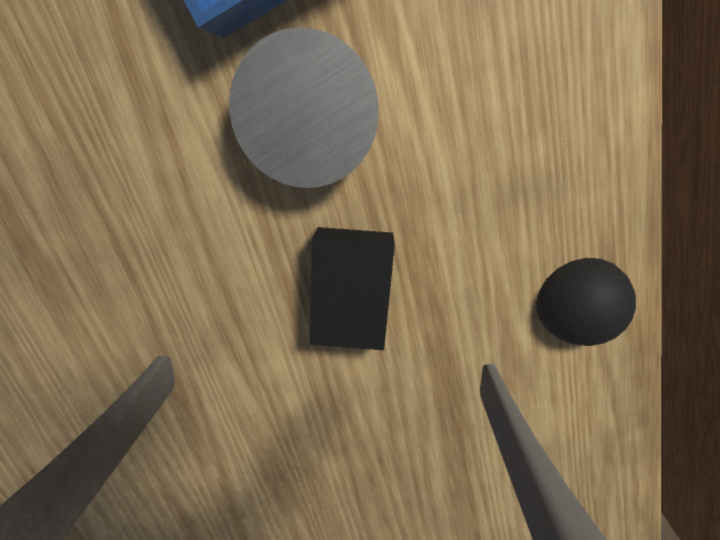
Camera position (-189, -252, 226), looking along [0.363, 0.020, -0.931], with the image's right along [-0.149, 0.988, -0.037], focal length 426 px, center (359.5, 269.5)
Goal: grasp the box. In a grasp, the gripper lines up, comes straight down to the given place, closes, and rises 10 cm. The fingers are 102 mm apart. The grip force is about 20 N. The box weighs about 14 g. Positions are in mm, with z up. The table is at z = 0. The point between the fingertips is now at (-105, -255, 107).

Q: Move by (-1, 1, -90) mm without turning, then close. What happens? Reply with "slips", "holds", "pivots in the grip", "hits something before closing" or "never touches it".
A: holds

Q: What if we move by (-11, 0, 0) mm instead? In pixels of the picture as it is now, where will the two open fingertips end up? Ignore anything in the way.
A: (172, 341) and (490, 348)

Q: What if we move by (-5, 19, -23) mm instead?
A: (250, 332) and (521, 338)
